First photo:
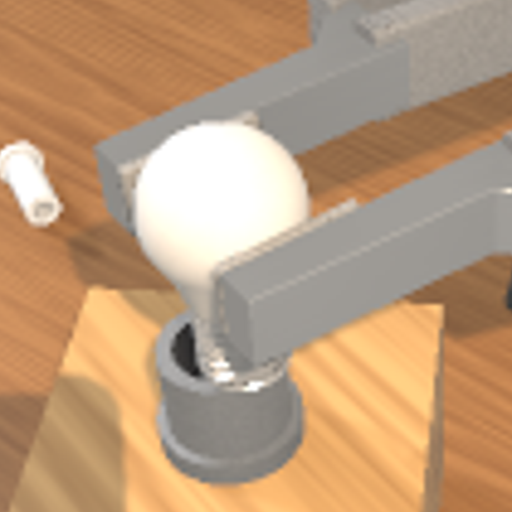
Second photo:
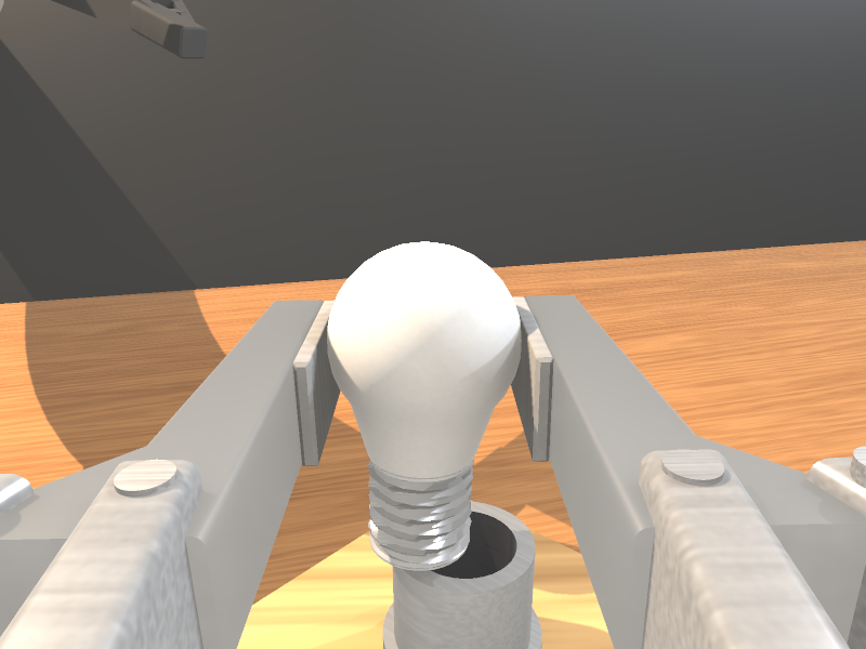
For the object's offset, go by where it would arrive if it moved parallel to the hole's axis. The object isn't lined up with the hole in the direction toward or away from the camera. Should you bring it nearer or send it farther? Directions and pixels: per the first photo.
Farther
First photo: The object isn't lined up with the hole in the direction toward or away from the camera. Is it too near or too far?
Too near
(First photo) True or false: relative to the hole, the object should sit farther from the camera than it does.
True
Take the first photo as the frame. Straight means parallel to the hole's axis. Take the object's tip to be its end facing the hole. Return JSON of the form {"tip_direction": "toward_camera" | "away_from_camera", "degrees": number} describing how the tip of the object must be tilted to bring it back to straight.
{"tip_direction": "away_from_camera", "degrees": 1.5}
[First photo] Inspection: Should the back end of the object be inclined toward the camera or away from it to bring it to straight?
The back end should be inclined 1.5° toward the camera.
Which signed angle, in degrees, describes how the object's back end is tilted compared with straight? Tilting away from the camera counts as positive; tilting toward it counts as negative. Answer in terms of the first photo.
+1.5°
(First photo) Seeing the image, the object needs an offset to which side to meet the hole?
The left
